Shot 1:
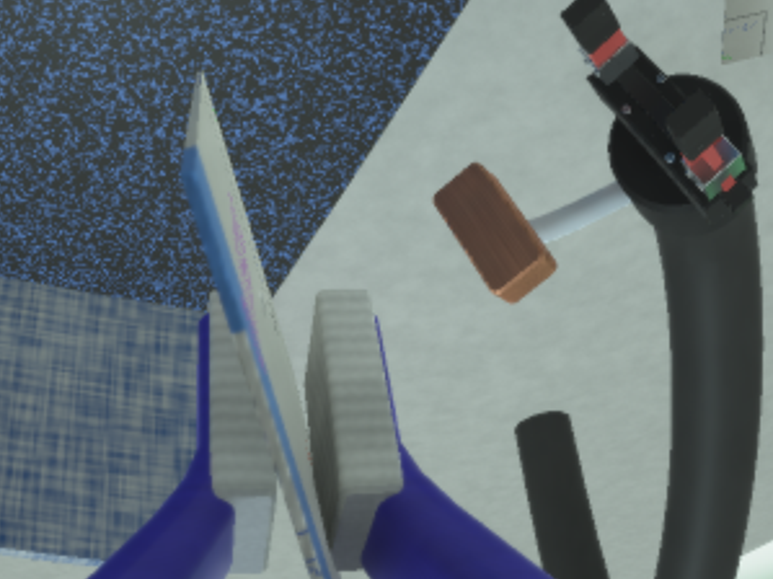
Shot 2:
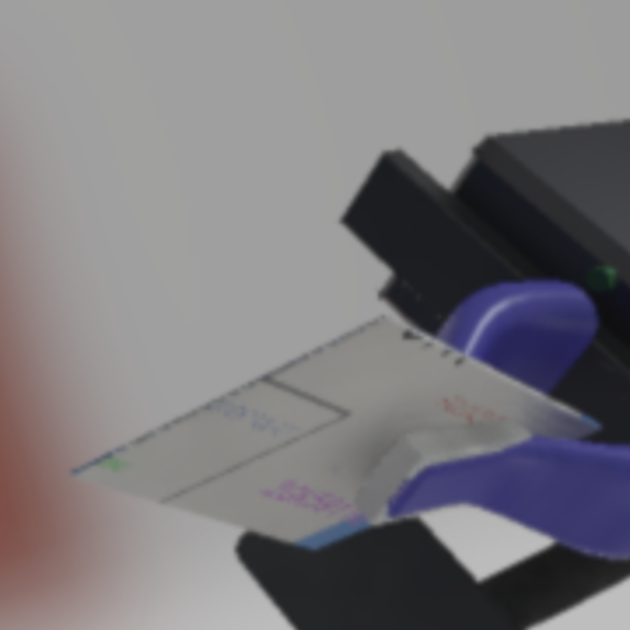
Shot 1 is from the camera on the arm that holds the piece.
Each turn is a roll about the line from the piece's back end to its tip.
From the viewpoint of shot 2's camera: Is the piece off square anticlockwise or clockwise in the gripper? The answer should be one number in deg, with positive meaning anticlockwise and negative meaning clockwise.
-17
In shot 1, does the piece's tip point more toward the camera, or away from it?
Away
